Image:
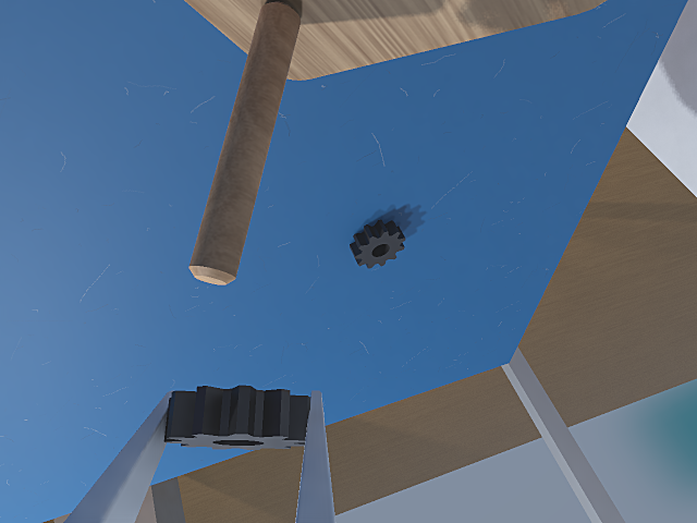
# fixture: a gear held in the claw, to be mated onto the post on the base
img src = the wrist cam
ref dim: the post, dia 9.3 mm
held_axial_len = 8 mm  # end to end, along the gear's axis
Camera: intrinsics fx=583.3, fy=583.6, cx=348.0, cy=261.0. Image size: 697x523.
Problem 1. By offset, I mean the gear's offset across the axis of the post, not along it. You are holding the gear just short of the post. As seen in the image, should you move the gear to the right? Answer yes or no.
No
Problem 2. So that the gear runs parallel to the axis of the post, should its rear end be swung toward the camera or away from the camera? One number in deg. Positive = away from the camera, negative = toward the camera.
11
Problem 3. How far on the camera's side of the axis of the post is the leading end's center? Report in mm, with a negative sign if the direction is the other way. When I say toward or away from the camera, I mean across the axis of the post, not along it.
-0.7
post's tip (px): (210, 280)
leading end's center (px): (241, 399)
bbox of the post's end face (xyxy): [194, 275, 226, 285]
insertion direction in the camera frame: [0.19, -0.95, 0.26]
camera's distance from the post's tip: 11.7 cm
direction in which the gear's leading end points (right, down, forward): [0.00, -0.92, 0.40]
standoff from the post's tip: 20.8 mm
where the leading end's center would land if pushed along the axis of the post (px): (266, 294)
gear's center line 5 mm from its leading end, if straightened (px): (235, 426)
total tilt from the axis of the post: 14 deg
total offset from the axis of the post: 11.3 mm
